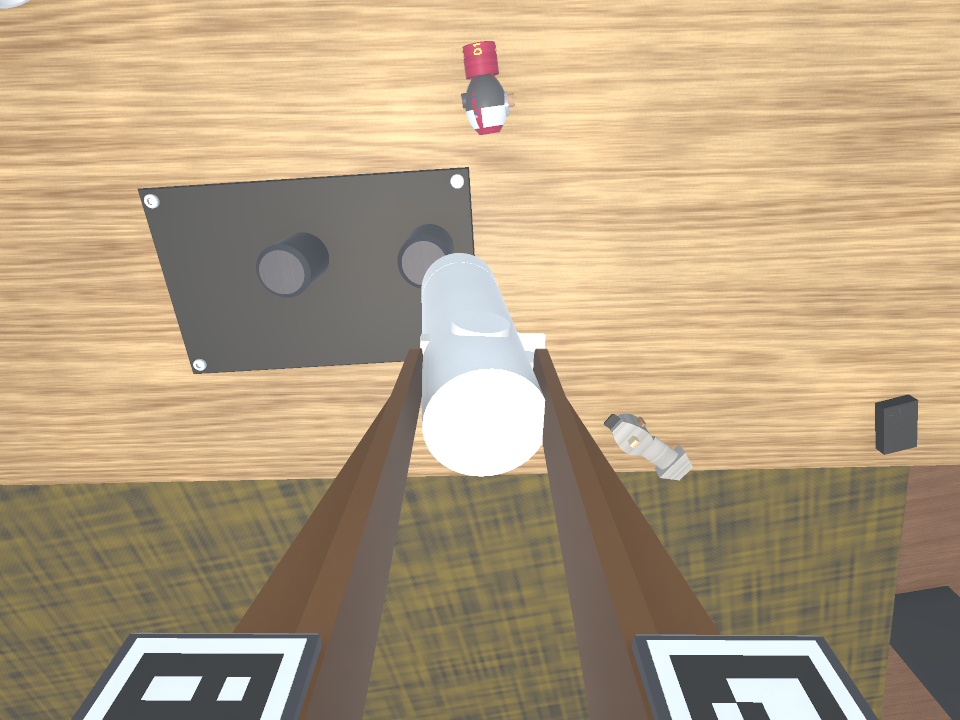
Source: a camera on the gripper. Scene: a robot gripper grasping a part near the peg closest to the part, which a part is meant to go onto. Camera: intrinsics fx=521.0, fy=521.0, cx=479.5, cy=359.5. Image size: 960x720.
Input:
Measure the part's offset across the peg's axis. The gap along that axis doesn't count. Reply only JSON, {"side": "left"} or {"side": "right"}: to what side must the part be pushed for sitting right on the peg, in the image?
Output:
{"side": "left"}
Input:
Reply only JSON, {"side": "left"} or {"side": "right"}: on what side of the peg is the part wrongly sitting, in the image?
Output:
{"side": "right"}
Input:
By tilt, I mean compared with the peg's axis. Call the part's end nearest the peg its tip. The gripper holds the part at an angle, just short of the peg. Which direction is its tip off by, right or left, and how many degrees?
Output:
Left, 5.2 degrees
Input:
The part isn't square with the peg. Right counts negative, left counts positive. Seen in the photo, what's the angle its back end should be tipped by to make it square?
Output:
5.2°
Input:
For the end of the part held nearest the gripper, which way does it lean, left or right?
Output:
right
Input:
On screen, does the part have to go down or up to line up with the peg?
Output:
Up
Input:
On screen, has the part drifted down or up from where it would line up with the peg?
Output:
Down
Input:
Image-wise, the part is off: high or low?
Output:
Low
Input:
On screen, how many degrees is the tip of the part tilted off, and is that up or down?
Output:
3.6°, up
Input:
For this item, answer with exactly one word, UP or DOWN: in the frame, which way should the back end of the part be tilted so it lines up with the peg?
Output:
UP
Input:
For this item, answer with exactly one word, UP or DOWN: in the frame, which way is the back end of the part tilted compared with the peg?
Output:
DOWN
